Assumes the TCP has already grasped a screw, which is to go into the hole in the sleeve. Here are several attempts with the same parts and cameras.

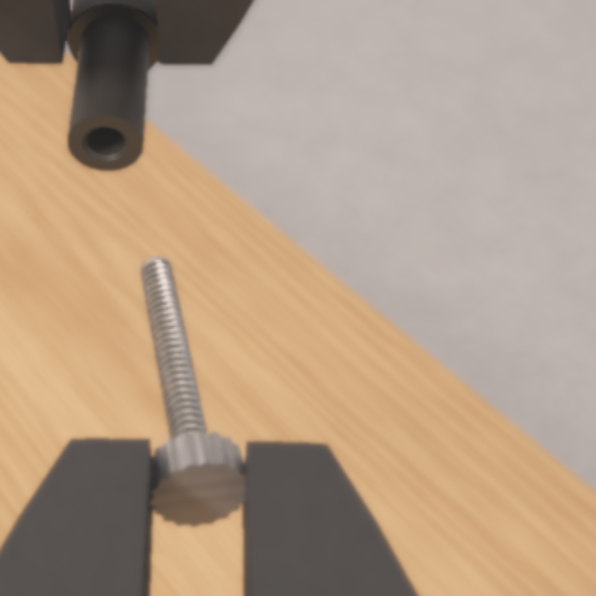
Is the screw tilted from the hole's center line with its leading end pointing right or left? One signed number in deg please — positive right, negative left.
-9

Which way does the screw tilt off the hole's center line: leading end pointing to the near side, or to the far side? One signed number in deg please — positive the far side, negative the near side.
9

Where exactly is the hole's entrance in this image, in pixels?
(105, 144)

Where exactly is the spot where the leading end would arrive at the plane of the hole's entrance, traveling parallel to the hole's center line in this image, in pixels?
(161, 145)

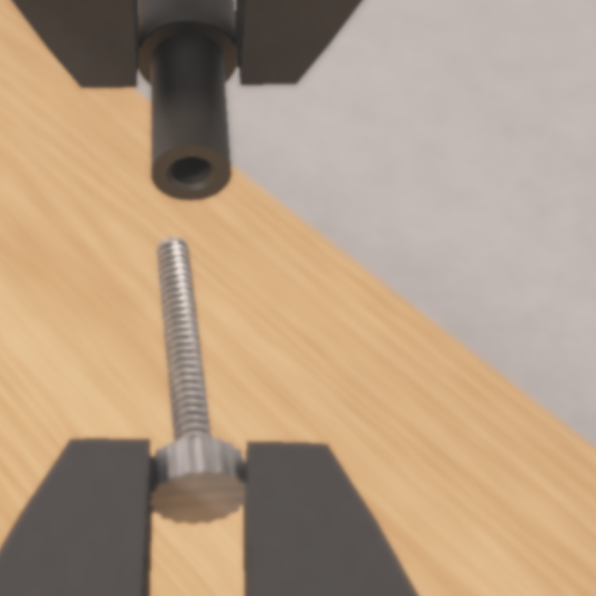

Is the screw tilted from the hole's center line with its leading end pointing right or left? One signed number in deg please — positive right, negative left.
-4

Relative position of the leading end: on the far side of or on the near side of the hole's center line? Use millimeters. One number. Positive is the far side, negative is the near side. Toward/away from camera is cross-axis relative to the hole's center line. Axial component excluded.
-0.8

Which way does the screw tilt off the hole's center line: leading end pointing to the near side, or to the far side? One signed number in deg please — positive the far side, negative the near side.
4

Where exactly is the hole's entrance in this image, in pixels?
(191, 174)

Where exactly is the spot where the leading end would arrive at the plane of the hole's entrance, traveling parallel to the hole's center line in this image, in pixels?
(171, 168)

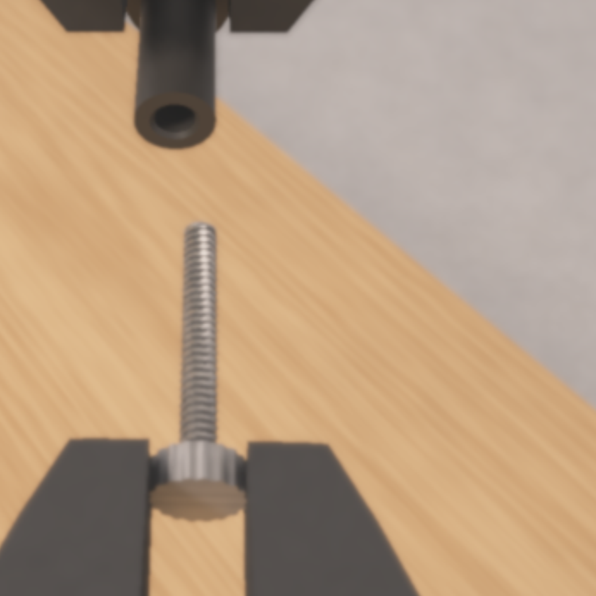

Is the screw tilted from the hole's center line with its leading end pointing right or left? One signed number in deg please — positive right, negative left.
0

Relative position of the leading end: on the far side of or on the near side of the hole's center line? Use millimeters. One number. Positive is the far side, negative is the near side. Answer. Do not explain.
1.8

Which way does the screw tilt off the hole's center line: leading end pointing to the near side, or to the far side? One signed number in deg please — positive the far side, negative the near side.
0

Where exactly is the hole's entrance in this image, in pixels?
(174, 121)

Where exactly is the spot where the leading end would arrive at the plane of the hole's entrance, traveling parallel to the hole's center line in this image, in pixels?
(201, 135)

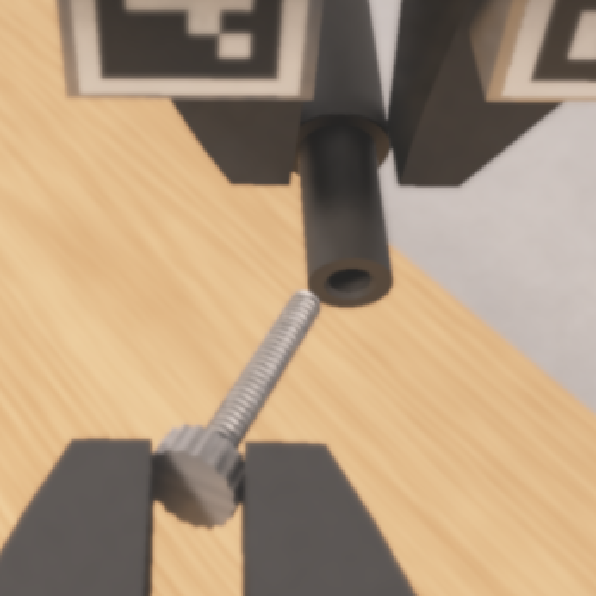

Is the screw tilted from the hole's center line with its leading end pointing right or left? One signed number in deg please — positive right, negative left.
22

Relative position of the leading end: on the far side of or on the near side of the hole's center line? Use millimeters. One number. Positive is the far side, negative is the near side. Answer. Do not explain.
-0.7

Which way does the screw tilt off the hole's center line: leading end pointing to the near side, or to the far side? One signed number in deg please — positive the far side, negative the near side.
22

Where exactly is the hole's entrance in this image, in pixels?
(350, 284)

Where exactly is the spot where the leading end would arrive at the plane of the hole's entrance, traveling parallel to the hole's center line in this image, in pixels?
(305, 282)

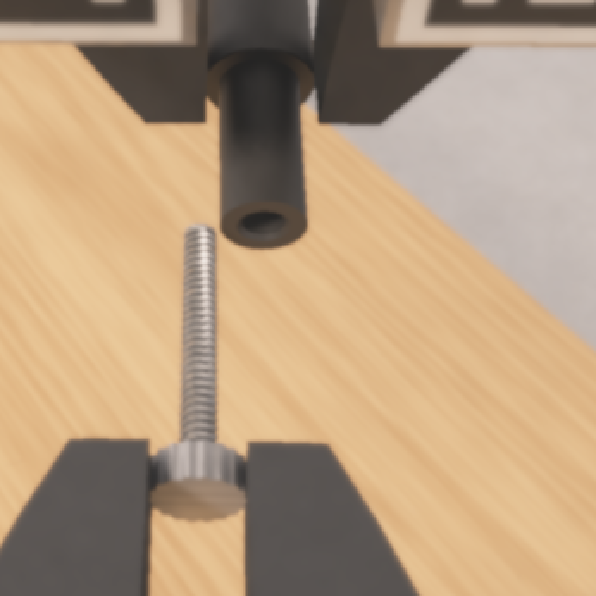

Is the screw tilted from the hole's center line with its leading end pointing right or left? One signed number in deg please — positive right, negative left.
0

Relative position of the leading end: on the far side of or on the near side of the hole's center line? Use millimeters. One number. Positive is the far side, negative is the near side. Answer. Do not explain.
-0.4

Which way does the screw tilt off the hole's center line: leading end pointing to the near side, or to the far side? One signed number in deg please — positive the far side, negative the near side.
6

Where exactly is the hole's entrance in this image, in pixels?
(263, 226)

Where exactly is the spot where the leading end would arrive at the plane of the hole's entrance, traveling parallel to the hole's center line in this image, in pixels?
(200, 224)

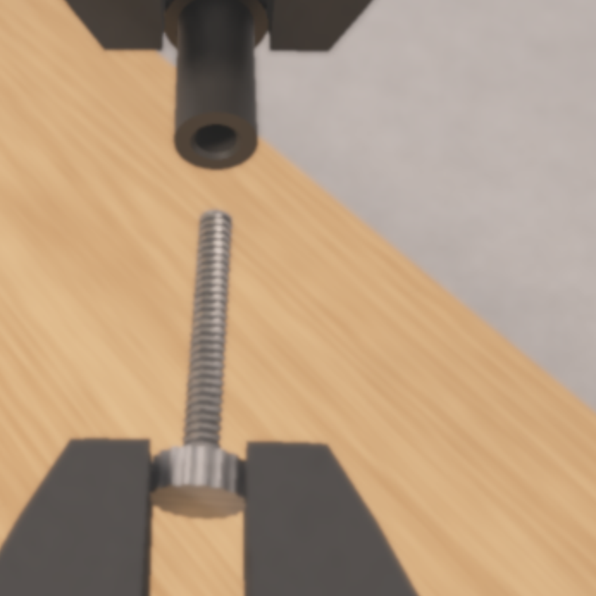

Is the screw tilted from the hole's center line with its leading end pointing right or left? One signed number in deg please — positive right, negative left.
3

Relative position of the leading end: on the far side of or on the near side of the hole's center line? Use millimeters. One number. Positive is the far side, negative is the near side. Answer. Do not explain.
0.0

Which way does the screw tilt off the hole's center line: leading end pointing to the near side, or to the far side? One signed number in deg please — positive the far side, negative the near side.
-6

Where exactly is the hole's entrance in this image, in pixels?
(215, 142)

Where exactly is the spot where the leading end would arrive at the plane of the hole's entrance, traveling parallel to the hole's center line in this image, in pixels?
(215, 142)

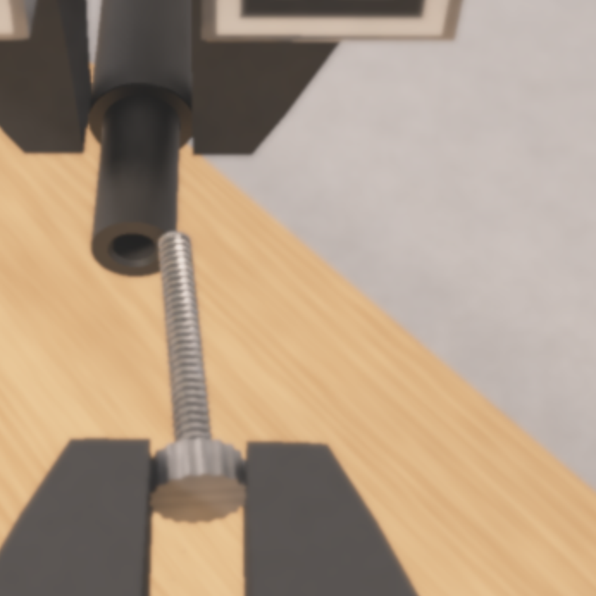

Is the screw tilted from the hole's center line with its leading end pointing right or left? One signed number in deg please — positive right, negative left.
-5

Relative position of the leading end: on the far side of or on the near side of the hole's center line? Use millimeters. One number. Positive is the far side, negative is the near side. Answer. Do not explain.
-1.9

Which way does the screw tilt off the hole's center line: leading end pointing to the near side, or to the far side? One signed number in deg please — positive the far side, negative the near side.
1

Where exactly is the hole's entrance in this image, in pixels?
(133, 250)

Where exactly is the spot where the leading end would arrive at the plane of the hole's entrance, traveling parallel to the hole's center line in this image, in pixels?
(174, 238)

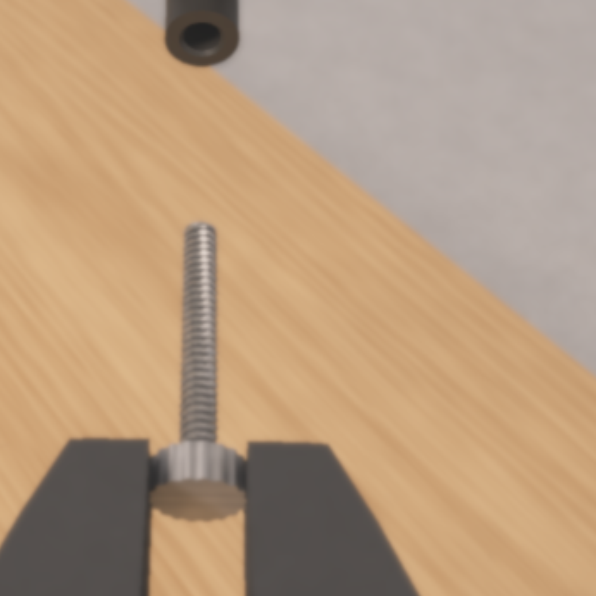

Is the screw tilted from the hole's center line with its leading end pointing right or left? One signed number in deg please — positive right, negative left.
0

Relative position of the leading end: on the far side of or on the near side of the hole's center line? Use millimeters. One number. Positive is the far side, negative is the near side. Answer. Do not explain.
0.0

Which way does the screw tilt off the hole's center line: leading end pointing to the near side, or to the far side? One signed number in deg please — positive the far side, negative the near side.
0

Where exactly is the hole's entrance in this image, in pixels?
(201, 39)

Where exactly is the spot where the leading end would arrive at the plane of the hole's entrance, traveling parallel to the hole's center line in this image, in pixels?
(201, 39)
